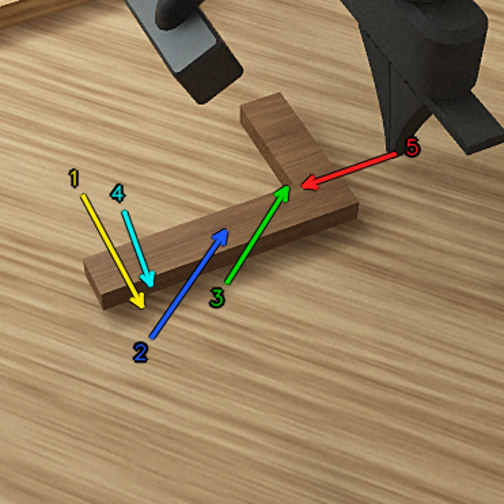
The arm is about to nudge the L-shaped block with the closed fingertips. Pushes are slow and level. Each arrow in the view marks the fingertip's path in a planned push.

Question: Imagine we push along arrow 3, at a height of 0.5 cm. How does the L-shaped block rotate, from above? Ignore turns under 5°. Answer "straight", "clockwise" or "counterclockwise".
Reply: counterclockwise
